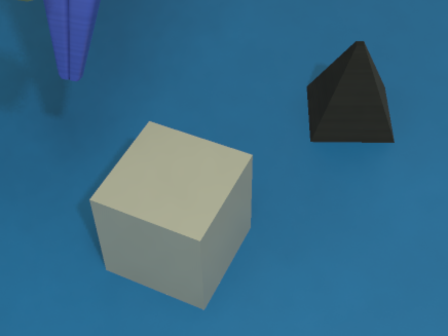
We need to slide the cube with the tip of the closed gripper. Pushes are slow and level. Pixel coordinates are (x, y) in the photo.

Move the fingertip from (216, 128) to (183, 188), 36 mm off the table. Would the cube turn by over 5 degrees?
No

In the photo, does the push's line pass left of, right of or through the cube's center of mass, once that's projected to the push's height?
Through it

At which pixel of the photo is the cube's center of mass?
(176, 214)

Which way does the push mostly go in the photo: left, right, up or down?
down
